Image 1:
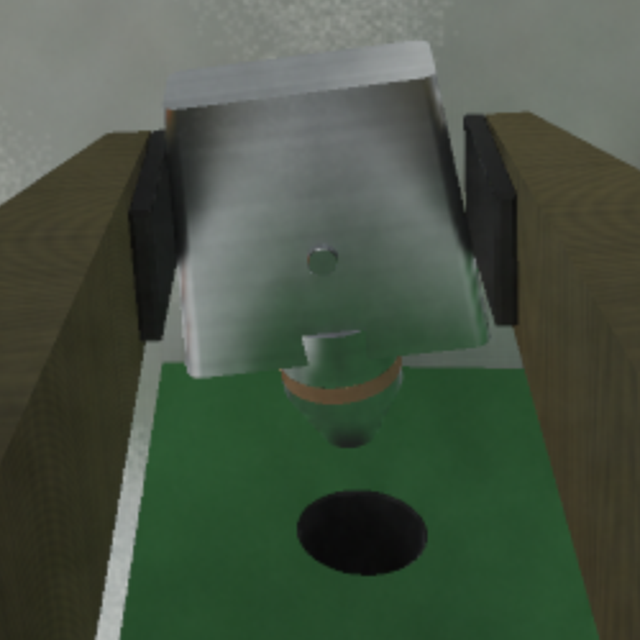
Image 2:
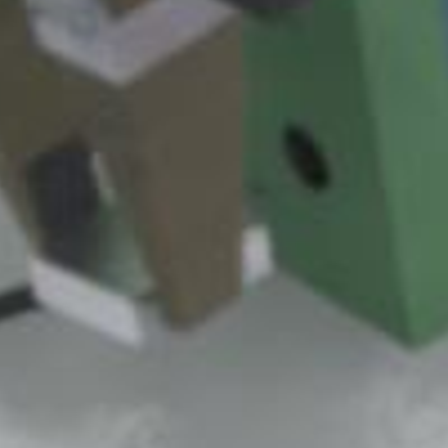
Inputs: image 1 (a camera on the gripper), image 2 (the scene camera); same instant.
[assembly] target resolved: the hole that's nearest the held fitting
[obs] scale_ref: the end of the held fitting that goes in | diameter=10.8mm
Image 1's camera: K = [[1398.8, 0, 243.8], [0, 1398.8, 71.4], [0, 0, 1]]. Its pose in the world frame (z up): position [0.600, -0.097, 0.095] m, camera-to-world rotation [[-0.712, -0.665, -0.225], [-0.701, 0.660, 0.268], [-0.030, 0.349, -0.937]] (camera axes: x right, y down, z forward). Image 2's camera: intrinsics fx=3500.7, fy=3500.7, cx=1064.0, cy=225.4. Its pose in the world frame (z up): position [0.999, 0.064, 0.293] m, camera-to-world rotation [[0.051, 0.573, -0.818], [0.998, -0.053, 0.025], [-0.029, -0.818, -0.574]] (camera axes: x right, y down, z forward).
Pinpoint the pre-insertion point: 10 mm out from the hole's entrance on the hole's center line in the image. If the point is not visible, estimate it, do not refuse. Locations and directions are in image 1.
x=365, y=440

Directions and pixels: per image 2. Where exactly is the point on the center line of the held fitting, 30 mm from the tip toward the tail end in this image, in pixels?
x=113, y=282

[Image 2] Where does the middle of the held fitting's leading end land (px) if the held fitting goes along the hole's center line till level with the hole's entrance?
x=311, y=165

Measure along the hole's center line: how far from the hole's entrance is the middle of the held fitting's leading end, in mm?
10.6 mm

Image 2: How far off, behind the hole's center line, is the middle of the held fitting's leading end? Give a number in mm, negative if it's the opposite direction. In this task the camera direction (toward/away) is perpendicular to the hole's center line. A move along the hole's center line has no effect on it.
-0.6

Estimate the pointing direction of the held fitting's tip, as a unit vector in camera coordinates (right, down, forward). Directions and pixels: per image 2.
[0.56, -0.45, 0.70]

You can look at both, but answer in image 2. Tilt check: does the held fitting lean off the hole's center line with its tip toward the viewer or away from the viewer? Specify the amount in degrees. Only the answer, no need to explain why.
away, 8.6°

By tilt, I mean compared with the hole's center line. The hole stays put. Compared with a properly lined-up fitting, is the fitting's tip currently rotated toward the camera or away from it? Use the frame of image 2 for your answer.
The tip is rotated 8.6° away from the camera.

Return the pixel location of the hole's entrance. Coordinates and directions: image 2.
x=305, y=158

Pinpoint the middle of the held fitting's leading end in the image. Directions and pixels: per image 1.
x=350, y=430

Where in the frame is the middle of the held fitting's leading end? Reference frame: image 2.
x=257, y=194

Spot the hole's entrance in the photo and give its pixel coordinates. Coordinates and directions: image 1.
x=362, y=530

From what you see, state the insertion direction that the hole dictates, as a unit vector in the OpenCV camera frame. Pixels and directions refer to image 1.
[0.00, 0.94, 0.35]

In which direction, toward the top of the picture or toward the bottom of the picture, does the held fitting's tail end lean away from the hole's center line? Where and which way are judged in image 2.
down

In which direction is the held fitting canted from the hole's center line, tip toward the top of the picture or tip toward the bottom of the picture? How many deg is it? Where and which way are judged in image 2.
up, 2.9°

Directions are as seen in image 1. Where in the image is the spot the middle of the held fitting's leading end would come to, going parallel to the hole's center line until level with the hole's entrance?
x=347, y=525

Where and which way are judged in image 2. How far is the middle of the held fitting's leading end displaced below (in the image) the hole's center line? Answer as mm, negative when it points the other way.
1.4

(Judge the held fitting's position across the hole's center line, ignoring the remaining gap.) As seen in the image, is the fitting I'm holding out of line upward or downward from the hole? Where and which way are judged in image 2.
downward

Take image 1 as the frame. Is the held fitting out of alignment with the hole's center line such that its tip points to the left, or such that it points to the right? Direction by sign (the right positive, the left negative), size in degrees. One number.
8.4

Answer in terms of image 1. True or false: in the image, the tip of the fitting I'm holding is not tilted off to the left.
True
